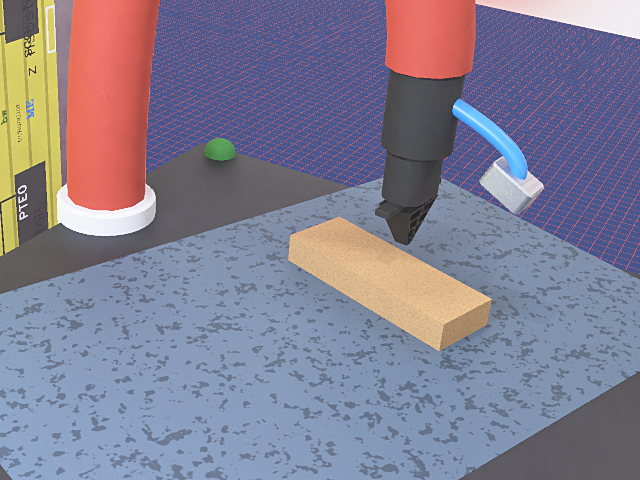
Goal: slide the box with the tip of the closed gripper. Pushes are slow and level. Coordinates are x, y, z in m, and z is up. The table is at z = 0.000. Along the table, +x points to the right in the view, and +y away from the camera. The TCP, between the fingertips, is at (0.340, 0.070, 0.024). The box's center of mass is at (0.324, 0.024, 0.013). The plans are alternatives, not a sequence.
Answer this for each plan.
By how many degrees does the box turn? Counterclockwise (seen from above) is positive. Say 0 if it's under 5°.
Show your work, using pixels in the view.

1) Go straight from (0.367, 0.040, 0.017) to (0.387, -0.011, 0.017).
Center of mass: (385, 278)
Path: (434, 268) to (465, 302)
Looking along the push, its line passes 0.046 m left of the center of mass.
Pushing on the left turns it clockwise.
Answer: -10

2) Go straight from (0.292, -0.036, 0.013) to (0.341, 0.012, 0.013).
Center of mass: (385, 278)
Path: (350, 314) to (406, 287)
Looking along the push, its line passes 0.021 m right of the center of mass.
Pushing on the right turns it counterclockwise.
Answer: 25
